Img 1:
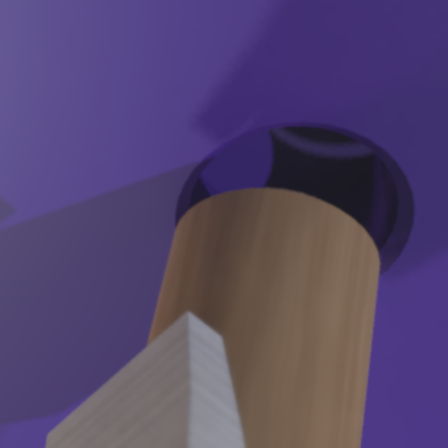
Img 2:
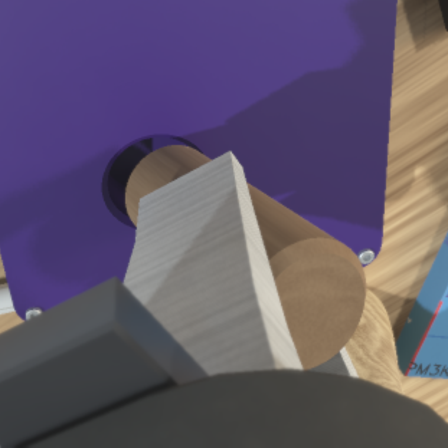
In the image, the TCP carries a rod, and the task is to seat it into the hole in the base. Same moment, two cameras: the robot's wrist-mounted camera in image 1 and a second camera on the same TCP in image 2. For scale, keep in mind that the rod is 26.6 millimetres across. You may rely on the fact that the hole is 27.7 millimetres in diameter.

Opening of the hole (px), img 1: (293, 220)
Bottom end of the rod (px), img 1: (276, 245)
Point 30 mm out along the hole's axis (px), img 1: (311, 382)
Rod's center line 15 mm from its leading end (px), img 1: (259, 338)
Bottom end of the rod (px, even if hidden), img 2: (168, 189)
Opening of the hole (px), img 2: (157, 184)
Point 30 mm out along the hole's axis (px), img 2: (177, 248)
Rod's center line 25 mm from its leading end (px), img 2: (209, 224)
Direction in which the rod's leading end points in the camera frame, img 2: [-0.33, -0.20, 0.92]
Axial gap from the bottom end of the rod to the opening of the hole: 4 mm
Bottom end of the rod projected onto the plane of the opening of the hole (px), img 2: (165, 182)
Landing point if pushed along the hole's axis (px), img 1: (274, 226)

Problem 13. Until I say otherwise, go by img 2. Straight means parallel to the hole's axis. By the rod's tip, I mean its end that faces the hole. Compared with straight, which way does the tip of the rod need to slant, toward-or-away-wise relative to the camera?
Toward the camera

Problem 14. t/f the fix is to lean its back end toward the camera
false

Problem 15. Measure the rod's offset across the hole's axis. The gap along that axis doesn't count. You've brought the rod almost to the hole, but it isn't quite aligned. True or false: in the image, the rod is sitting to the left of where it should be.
False

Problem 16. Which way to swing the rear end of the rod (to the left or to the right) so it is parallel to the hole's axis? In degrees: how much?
Left, 15°

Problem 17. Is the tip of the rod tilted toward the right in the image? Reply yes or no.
no

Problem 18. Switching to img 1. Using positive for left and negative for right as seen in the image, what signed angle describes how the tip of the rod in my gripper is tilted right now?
-12°

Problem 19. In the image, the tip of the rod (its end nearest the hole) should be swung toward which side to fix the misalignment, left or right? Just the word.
left

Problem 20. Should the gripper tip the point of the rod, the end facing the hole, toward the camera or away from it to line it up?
Away from it

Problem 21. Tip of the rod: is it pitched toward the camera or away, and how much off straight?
Toward, 11°
